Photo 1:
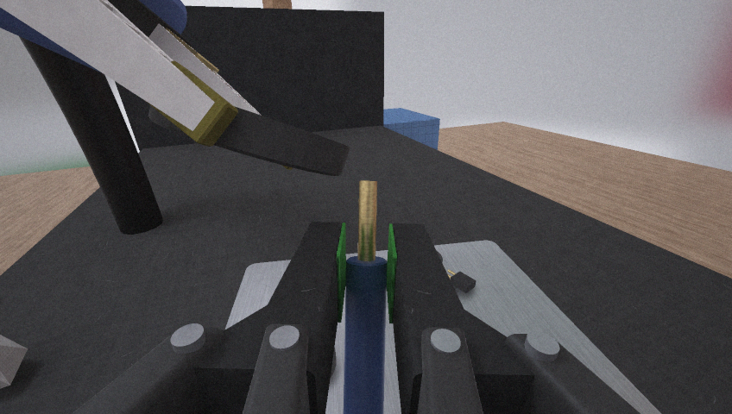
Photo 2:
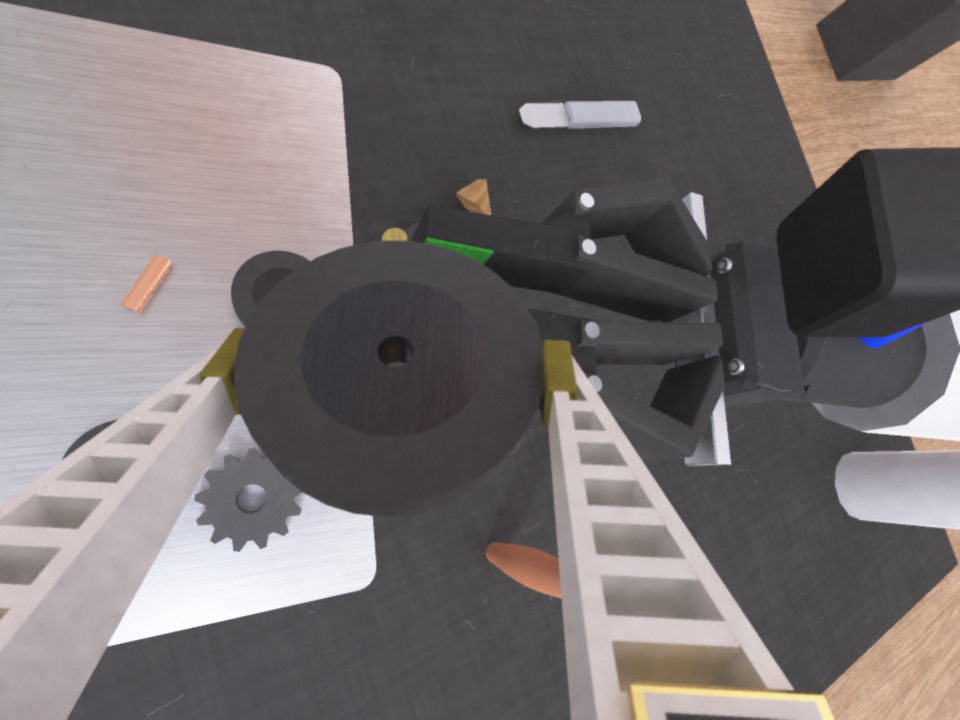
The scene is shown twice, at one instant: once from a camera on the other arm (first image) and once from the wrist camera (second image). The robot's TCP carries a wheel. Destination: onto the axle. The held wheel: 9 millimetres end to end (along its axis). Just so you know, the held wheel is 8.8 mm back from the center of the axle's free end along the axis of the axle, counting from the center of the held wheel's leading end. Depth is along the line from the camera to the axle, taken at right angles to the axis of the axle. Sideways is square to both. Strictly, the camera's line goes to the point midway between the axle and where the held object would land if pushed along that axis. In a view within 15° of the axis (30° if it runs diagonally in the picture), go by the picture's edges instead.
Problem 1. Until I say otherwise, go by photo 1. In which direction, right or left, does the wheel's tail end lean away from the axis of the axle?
Right
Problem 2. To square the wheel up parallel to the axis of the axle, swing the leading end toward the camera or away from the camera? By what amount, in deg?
9° toward
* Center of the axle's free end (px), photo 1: [368, 181]
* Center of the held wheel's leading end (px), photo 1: [256, 149]
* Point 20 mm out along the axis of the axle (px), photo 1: [369, 117]
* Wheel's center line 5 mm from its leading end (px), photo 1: [260, 132]
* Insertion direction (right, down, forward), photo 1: [-0.02, 1.00, 0.04]
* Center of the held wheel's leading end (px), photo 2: [397, 376]
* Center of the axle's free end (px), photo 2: [394, 239]
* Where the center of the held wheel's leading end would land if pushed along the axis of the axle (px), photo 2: [405, 385]
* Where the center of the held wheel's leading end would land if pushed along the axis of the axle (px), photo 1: [255, 178]
